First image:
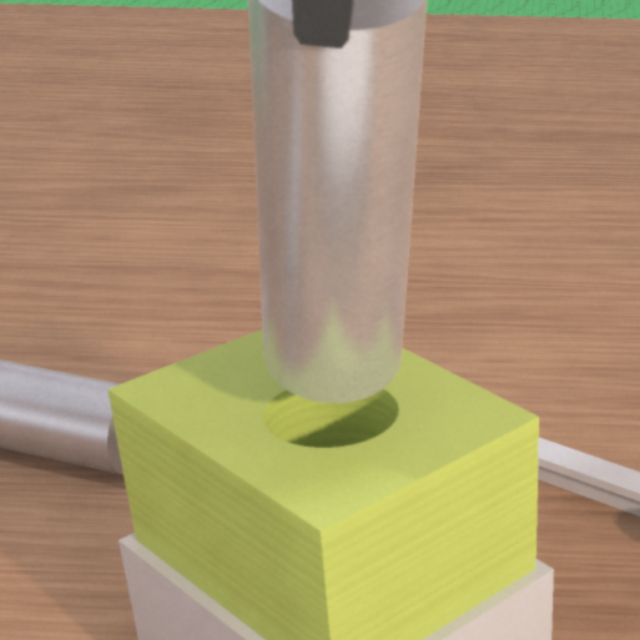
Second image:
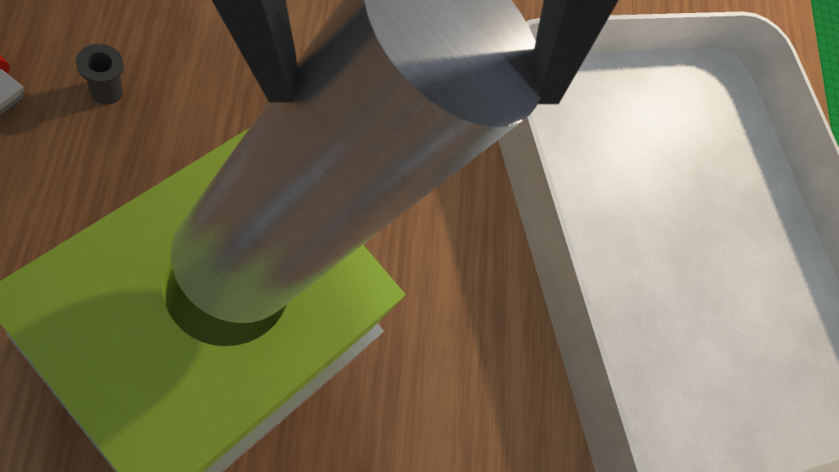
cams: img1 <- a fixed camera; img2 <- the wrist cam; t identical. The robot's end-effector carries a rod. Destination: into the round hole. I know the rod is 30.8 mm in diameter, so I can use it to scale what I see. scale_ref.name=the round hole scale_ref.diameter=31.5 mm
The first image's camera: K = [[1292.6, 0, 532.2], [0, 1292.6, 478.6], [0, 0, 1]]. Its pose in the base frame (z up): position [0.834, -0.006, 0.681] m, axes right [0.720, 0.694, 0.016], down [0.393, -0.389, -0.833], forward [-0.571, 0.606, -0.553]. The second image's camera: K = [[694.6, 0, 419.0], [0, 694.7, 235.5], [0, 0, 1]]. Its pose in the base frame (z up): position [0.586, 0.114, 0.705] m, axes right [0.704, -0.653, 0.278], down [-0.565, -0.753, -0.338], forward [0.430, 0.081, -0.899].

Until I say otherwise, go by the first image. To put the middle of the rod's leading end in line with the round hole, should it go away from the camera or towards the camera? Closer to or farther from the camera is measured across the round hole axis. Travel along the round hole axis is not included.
away
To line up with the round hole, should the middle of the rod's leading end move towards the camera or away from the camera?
away
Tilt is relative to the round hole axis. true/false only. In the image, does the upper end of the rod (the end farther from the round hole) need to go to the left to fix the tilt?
true
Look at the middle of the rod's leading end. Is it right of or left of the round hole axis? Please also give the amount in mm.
right, 1.5 mm
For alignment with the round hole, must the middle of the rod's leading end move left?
yes
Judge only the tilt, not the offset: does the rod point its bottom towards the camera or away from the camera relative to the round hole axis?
away
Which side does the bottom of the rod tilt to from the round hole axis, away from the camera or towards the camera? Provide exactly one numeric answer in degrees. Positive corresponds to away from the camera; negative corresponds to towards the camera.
+17
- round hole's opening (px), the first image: (331, 411)
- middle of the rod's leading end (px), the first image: (333, 352)
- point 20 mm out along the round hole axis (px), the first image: (325, 335)
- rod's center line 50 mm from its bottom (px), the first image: (335, 171)
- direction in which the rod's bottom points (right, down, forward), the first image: [-0.13, 0.64, 0.76]
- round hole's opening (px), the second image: (228, 285)
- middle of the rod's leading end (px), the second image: (237, 260)
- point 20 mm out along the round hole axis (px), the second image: (230, 261)
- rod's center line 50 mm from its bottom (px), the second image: (331, 163)
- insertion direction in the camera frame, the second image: [-0.28, 0.34, 0.90]
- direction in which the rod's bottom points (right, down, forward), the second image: [-0.54, 0.38, 0.75]
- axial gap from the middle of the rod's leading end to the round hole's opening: 16.3 mm
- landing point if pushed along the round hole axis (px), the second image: (234, 279)
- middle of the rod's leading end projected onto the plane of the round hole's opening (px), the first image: (338, 415)
